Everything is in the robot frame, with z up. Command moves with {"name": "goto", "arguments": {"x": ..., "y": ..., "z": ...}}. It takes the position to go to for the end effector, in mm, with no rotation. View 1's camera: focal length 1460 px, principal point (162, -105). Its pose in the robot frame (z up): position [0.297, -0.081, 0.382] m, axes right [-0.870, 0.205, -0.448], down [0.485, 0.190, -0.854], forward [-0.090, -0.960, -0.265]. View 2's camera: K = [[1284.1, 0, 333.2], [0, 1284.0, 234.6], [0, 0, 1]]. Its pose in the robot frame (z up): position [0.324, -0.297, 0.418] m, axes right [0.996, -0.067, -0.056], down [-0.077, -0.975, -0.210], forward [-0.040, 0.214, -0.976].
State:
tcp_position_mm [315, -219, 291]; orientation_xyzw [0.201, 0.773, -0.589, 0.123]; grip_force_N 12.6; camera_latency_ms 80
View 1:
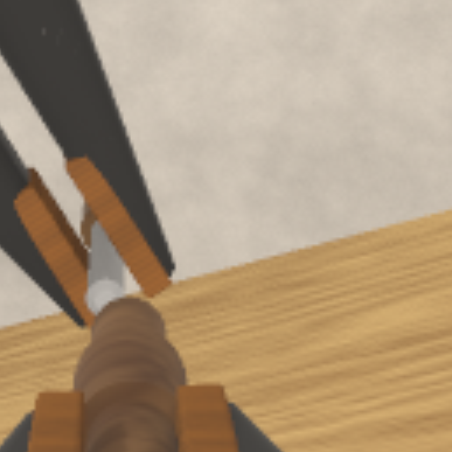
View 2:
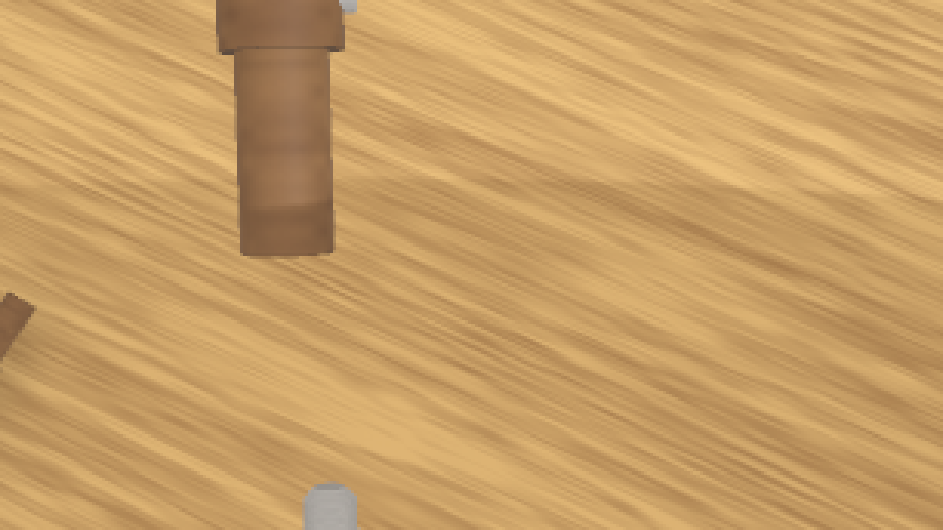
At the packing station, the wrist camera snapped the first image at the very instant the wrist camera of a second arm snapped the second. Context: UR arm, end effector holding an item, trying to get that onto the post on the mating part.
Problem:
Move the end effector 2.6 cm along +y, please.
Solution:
{"name": "goto", "arguments": {"x": 315, "y": -193, "z": 291}}

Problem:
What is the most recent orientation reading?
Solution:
[0.201, 0.773, -0.589, 0.123]
